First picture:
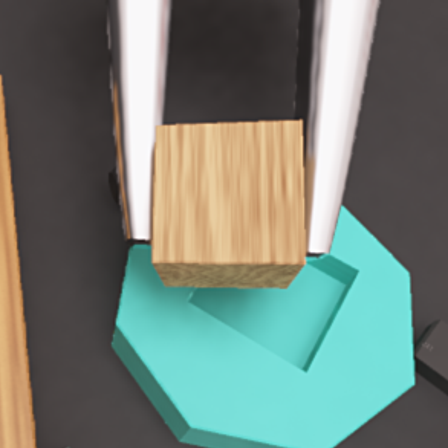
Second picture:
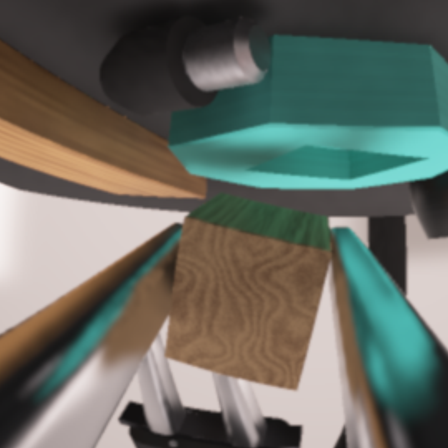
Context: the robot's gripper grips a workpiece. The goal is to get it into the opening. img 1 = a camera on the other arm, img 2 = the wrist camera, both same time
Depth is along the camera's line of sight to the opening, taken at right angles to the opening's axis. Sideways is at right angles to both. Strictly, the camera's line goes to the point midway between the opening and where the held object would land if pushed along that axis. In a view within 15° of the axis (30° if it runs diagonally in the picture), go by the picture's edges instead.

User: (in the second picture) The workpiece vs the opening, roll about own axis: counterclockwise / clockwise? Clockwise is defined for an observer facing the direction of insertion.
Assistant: counterclockwise
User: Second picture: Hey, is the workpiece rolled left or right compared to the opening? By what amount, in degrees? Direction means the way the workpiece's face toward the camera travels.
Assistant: left, 30°
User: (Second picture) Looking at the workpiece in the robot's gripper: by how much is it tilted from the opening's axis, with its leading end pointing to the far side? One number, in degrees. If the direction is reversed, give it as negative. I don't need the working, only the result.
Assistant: -17
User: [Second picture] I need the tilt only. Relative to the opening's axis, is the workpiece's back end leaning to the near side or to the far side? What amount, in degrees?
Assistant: far side, 17°
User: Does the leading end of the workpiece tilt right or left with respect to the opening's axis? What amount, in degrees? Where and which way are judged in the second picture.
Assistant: right, 12°
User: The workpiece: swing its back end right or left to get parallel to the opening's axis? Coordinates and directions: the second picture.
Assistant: right
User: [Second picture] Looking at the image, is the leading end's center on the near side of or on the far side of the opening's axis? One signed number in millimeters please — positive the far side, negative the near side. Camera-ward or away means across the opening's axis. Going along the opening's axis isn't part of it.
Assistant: -8.7
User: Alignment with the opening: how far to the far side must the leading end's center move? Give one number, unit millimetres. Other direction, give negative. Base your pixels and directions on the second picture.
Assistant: 8.7
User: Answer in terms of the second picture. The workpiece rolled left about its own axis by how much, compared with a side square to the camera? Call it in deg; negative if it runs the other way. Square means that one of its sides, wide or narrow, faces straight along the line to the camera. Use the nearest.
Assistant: 5
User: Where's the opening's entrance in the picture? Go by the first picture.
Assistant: (274, 285)
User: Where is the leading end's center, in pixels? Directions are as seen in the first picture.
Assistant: (224, 230)
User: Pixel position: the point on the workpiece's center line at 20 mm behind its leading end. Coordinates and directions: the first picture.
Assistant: (225, 212)
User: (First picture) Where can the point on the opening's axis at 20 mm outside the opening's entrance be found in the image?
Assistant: (295, 255)
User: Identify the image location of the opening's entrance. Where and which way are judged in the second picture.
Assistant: (333, 166)
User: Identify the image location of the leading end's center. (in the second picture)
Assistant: (266, 217)
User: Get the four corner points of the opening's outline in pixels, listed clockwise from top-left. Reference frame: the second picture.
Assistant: (244, 170), (308, 143), (430, 158), (349, 180)
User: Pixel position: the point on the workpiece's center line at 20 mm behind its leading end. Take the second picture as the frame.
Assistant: (252, 286)
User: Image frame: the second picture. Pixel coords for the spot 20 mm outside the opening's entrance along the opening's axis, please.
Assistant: (335, 236)
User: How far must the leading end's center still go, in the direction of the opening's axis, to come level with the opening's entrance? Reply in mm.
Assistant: 15.2 mm
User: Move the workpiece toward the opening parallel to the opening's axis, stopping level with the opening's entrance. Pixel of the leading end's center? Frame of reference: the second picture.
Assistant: (267, 160)
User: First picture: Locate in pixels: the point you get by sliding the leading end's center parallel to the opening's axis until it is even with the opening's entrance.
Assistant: (213, 254)
